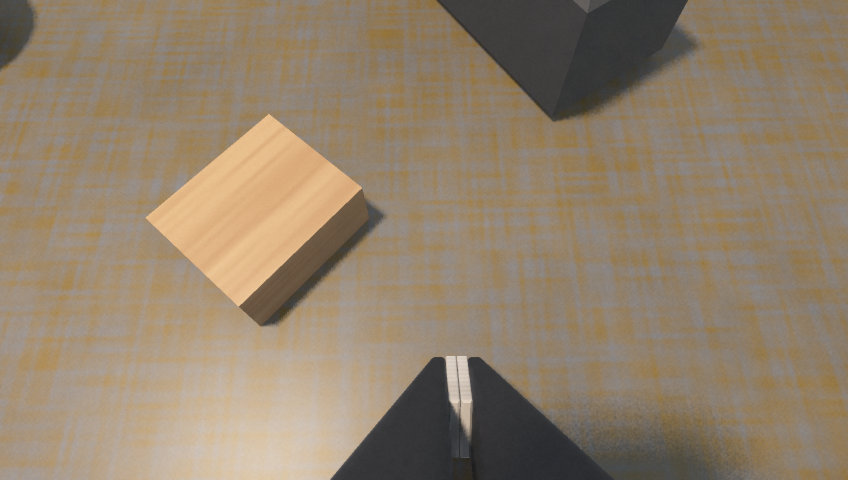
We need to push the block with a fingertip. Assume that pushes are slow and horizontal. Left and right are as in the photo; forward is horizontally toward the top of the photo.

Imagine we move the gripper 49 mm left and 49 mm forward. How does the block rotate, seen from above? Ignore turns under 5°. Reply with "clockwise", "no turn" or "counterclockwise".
counterclockwise

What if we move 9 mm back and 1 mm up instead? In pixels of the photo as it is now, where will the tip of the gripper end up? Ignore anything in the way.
(457, 422)

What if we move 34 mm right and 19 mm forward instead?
(587, 303)
